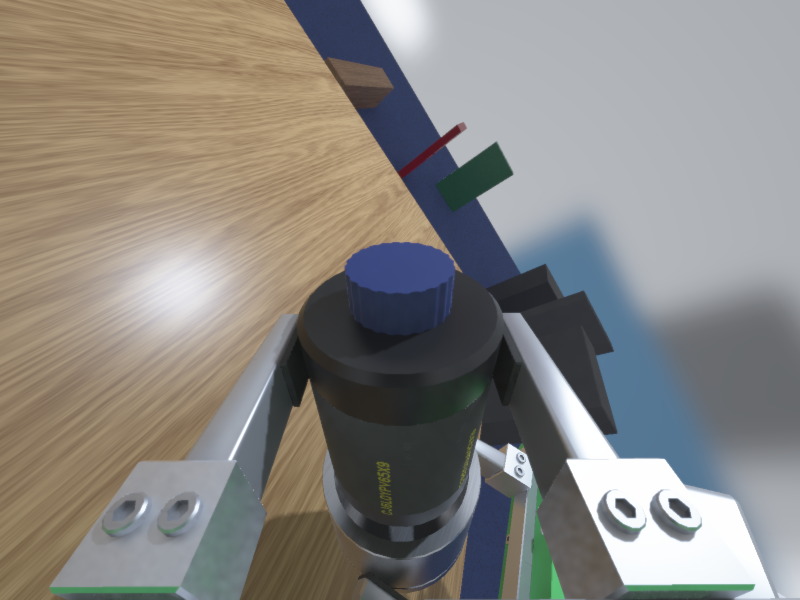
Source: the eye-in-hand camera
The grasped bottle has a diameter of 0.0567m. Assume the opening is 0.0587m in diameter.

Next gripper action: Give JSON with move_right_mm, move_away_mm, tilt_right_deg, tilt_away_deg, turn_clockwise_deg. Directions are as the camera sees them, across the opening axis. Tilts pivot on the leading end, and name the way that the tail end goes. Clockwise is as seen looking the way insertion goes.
{"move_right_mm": -0.1, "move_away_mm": 0.1, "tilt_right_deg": 0, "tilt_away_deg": 0, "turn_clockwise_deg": 0}
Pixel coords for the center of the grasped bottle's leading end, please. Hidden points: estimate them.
(401, 449)
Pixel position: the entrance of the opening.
(401, 459)
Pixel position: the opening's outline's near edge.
(401, 541)
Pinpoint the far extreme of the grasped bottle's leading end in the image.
(401, 397)
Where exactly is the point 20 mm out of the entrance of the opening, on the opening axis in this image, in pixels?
(401, 433)
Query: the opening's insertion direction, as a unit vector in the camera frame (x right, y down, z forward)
[0.01, 0.83, 0.56]
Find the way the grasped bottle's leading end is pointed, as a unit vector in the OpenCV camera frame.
[0.01, 0.83, 0.56]
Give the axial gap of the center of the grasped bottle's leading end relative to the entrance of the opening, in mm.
8.8
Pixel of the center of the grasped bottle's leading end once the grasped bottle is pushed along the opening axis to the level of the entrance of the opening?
(401, 460)
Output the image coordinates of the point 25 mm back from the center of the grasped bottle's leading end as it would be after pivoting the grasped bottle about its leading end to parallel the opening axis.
(401, 412)
